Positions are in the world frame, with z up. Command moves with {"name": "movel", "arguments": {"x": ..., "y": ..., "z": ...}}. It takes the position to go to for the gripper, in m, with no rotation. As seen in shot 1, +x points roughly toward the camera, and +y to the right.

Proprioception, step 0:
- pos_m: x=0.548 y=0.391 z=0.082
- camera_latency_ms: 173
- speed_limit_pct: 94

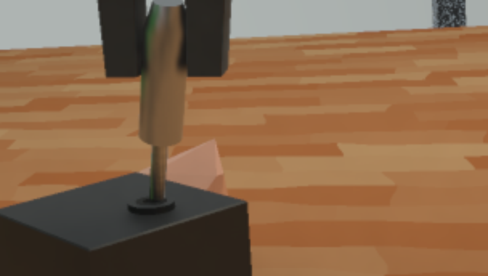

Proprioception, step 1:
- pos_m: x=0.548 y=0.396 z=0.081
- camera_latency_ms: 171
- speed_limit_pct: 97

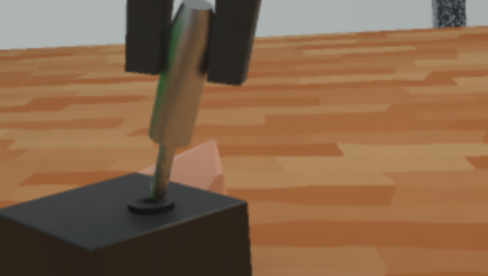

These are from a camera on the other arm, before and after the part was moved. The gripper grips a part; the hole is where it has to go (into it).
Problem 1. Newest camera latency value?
171 ms

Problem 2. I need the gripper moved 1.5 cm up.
{"name": "movel", "arguments": {"x": 0.548, "y": 0.396, "z": 0.096}}
